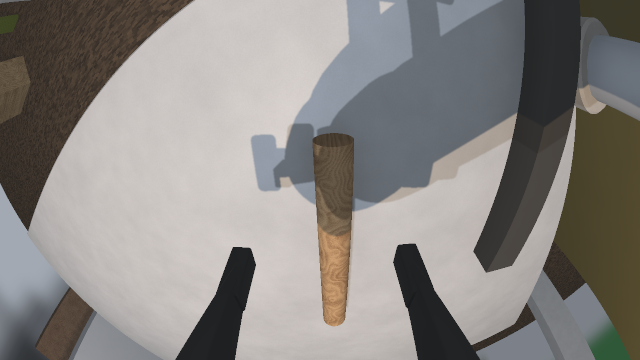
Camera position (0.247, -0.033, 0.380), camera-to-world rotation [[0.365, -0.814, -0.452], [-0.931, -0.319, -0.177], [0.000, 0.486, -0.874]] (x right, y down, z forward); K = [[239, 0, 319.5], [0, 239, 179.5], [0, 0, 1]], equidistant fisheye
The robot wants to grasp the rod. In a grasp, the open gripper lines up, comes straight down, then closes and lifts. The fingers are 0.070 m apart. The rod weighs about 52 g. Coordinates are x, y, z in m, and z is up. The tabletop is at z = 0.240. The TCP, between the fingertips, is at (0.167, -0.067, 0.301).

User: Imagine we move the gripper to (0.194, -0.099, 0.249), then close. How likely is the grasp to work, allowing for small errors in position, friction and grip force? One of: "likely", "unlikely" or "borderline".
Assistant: unlikely

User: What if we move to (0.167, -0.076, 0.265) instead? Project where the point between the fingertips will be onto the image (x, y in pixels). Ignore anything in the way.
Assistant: (337, 217)

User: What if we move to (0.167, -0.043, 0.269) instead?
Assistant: (285, 204)
